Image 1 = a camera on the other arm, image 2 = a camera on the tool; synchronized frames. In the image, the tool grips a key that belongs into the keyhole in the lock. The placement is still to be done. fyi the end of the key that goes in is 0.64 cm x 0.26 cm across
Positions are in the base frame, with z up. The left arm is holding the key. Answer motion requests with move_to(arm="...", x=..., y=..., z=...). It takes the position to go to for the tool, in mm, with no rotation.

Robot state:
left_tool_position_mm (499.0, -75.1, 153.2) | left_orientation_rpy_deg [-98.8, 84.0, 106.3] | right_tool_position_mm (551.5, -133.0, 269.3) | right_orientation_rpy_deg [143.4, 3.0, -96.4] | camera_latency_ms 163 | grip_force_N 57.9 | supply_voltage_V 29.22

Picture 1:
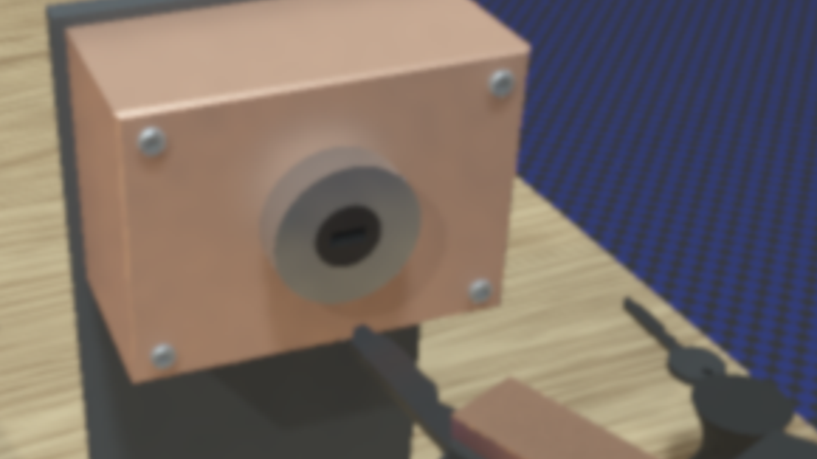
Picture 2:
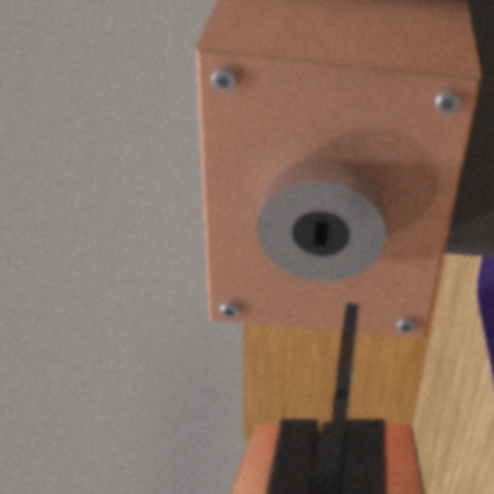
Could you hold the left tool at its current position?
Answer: move_to(arm="left", x=499.0, y=-75.1, z=153.2)
